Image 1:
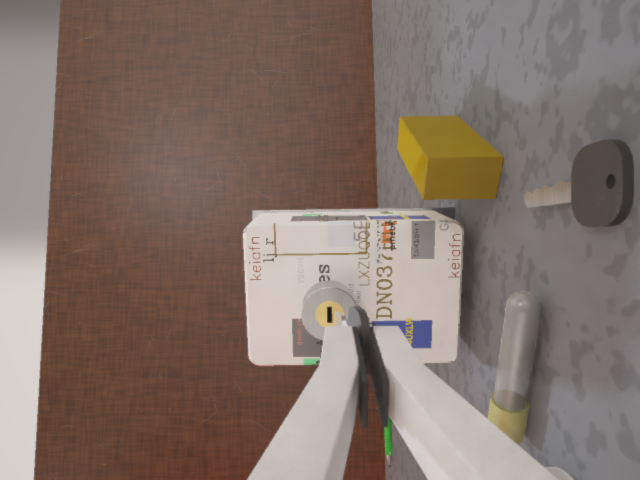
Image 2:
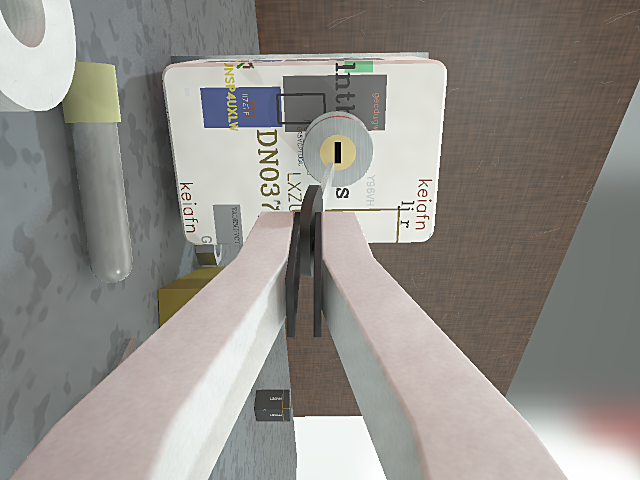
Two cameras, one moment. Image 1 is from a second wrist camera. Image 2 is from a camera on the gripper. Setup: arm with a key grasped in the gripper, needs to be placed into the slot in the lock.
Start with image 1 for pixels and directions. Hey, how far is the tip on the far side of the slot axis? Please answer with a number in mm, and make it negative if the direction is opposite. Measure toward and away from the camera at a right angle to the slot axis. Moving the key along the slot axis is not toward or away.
-3.4
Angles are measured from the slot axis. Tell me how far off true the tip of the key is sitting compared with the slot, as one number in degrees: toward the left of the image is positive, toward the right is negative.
9°
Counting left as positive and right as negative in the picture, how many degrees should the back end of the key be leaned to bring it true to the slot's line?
9°
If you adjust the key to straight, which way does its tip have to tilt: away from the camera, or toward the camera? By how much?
Toward the camera, 8 degrees
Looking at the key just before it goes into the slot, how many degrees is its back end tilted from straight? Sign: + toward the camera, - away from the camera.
+8°
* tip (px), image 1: (335, 315)
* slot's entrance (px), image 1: (329, 314)
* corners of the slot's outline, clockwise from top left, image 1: (327, 306), (332, 306), (332, 322), (327, 322)
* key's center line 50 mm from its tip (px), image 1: (362, 344)
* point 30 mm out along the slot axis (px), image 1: (331, 339)
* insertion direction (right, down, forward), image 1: [0.00, -0.18, 0.98]
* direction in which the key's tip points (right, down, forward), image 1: [-0.15, -0.03, 0.99]
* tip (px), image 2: (331, 169)
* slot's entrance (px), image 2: (337, 152)
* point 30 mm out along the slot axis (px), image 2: (341, 173)
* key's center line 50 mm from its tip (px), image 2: (308, 240)
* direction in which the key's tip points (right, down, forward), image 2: [0.15, -0.51, 0.85]
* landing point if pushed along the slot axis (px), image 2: (331, 162)
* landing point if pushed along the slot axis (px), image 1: (334, 307)
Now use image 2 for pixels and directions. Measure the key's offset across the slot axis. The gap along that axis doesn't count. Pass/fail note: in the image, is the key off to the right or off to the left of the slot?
Off to the left
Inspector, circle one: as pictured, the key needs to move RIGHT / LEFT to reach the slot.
Right
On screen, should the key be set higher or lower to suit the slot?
higher
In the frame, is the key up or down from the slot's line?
It's down from the line in the frame.
